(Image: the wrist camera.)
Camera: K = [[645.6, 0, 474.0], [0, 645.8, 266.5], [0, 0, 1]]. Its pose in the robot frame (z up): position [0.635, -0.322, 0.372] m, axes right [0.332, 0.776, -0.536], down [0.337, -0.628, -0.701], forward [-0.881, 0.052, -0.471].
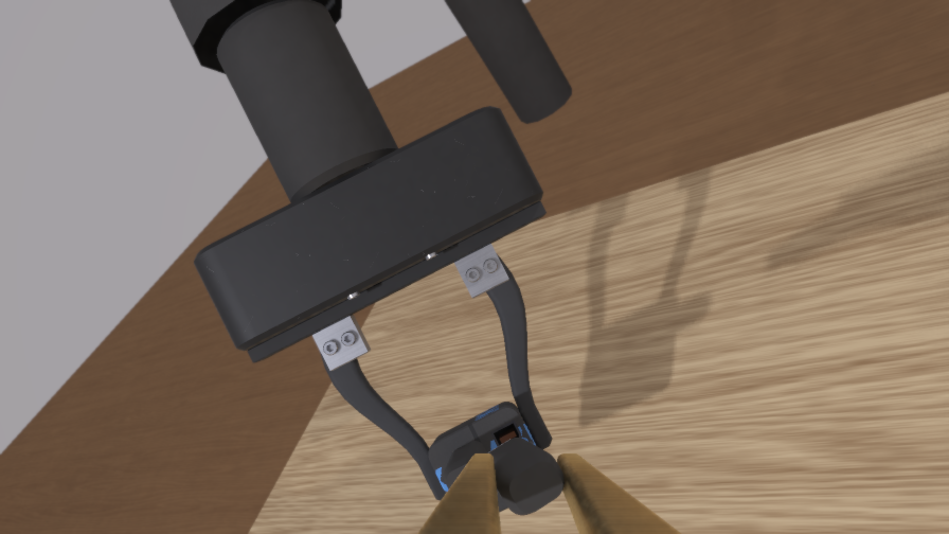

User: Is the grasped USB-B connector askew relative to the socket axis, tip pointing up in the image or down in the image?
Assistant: Down

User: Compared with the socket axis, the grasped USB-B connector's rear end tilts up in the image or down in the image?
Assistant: Up

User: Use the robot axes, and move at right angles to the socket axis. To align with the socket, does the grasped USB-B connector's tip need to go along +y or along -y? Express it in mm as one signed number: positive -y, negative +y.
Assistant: 0.4

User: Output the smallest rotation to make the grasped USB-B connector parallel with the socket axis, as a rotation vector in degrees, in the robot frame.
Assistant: [4, -2, -6]

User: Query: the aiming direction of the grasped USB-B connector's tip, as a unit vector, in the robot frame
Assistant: [-0.83, -0.12, -0.55]

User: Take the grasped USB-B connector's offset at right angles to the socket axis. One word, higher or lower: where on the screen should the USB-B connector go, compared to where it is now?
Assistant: lower

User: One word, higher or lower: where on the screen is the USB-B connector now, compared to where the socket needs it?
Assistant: higher

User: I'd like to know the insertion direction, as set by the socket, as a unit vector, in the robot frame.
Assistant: [-0.82, 0.00, -0.57]

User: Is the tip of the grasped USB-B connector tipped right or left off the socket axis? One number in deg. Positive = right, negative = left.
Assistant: -6
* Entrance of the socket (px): x=508, y=437
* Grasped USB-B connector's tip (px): x=504, y=457
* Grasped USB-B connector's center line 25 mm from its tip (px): x=516, y=469
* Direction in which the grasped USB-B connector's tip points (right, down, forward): [-0.08, 0.18, 0.98]
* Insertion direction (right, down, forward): [0.04, 0.13, 0.99]

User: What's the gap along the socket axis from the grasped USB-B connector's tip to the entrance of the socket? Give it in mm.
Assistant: Hard to tell when looking along the axis: probably 43 to 69 mm. A side view would settle it.
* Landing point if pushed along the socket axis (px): x=502, y=429
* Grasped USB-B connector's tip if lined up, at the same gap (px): x=511, y=469
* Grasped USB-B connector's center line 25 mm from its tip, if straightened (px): x=505, y=474
